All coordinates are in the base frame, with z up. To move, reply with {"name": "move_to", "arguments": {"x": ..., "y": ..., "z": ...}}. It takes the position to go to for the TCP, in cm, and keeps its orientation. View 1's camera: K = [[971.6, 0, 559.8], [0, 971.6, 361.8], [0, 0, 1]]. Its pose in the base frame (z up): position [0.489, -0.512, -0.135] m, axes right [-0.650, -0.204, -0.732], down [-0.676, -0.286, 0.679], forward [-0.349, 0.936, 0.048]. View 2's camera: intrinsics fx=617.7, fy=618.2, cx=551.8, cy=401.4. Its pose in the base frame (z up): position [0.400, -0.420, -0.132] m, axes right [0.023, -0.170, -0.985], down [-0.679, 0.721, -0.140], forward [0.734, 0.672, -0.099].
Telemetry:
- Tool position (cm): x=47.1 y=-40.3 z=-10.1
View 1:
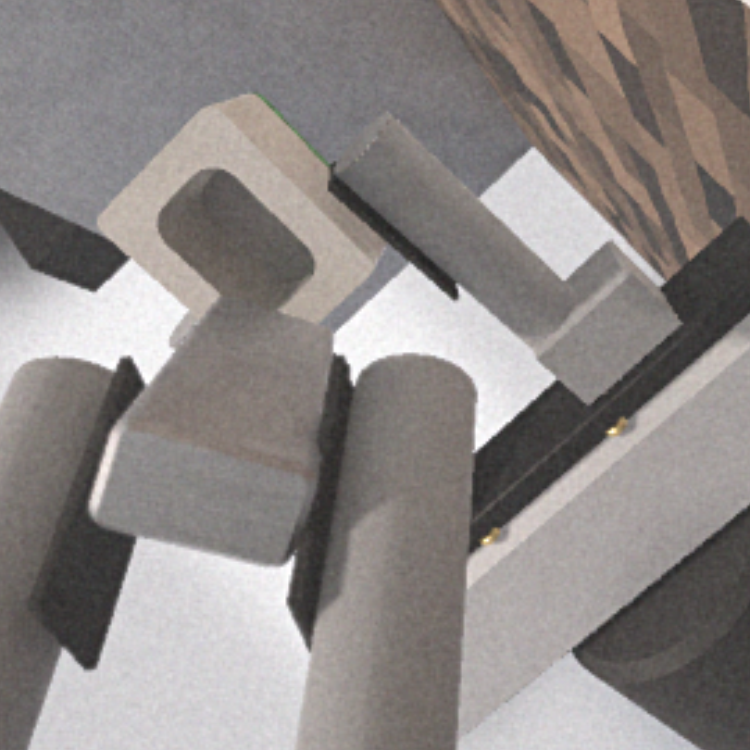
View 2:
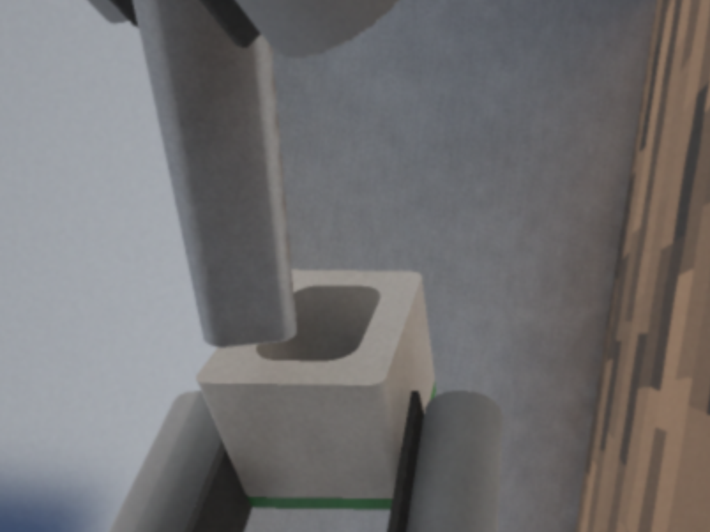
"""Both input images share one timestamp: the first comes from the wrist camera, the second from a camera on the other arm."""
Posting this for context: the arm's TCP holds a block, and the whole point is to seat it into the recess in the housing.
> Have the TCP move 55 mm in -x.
{"name": "move_to", "arguments": {"x": 41.6, "y": -40.3, "z": -10.1}}
